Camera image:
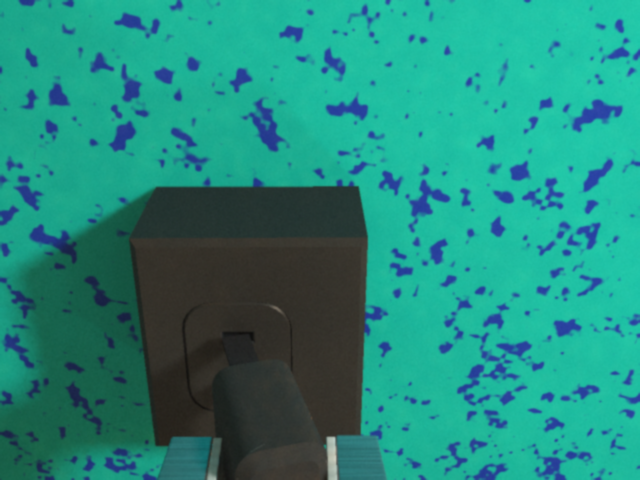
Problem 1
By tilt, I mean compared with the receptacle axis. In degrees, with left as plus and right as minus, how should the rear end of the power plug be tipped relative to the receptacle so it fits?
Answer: +14.9°
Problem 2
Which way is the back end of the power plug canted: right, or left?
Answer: It's canted right.
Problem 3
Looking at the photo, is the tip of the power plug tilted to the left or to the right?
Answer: To the left.
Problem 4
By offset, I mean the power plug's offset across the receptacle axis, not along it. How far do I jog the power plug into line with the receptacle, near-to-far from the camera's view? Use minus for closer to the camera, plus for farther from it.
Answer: +1.2 mm
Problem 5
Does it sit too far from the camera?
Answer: No.
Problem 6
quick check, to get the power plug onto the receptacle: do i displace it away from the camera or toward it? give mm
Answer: away from the camera, 1.2 mm
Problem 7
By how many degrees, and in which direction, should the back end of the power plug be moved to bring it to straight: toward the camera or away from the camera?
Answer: 4.6°, away from the camera
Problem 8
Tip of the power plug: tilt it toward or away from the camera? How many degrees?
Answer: Toward, 4.6°
